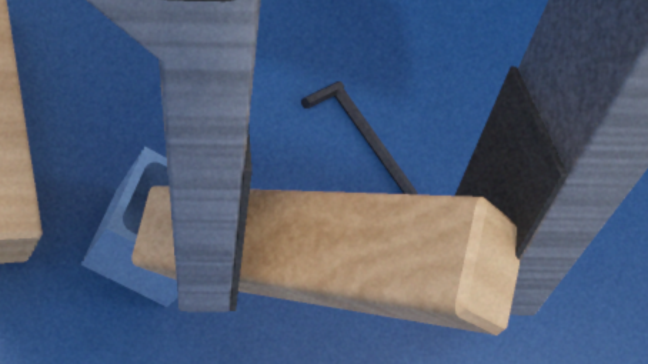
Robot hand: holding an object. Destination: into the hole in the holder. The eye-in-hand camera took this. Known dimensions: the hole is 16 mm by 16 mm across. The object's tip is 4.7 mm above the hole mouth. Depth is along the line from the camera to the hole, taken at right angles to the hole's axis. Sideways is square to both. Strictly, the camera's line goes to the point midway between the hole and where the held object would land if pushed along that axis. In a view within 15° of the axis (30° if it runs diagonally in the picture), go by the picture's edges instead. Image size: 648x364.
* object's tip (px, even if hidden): (166, 234)
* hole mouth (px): (172, 210)
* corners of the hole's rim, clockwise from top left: (149, 157), (222, 197), (196, 265), (118, 225)
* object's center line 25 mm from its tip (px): (278, 246)
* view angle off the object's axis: 43 degrees
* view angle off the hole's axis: 32 degrees
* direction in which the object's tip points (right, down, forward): [-0.70, -0.09, 0.71]
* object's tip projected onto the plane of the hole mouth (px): (157, 244)
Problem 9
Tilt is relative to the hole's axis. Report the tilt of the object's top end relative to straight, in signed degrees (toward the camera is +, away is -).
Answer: +3°
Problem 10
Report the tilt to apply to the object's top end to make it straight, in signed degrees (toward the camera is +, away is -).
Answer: -3°
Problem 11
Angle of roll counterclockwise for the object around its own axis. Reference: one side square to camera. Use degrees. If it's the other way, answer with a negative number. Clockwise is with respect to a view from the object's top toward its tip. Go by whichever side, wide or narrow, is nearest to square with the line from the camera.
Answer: -12
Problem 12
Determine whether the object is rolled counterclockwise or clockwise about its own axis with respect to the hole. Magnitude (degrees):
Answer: counterclockwise, 17 degrees
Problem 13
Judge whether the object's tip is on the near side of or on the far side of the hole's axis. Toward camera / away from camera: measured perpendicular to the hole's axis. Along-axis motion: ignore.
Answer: near side
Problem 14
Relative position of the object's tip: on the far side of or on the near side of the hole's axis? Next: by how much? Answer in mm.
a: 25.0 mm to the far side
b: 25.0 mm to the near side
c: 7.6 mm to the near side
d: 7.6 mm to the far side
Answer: c
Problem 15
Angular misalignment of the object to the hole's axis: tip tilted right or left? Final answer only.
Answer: left
